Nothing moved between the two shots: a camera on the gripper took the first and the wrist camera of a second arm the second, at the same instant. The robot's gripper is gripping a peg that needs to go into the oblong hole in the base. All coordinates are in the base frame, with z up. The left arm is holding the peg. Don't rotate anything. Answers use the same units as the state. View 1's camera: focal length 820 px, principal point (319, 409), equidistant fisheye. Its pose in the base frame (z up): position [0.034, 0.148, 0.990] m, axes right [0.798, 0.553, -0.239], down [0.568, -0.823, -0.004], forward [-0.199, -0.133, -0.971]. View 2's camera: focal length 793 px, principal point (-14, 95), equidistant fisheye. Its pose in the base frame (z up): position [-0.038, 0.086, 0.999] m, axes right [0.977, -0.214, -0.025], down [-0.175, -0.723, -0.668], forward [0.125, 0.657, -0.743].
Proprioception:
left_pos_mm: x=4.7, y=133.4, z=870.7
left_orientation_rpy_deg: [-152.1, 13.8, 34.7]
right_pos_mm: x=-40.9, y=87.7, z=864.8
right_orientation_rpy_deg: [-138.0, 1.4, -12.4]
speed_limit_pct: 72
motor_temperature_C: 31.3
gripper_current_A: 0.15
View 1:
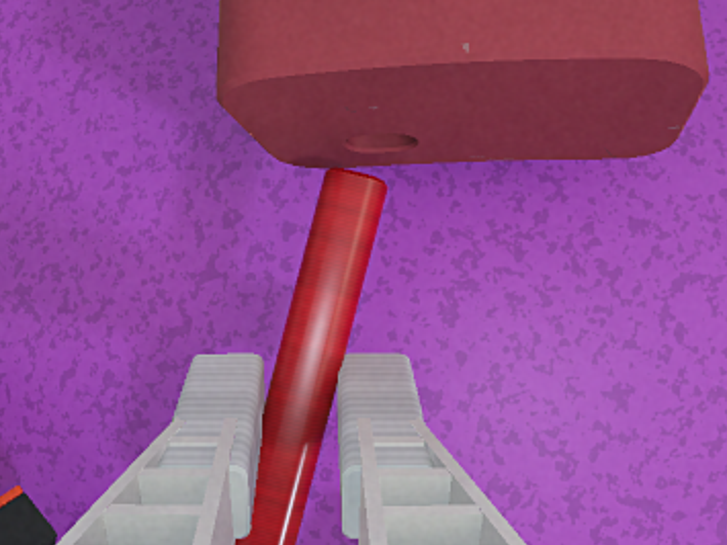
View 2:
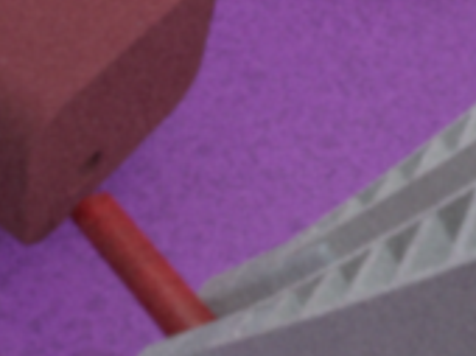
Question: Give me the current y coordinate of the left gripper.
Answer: 133.4 mm
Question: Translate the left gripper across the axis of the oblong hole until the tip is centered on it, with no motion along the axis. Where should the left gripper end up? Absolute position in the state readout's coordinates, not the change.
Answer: x=7.9, y=135.6, z=872.9
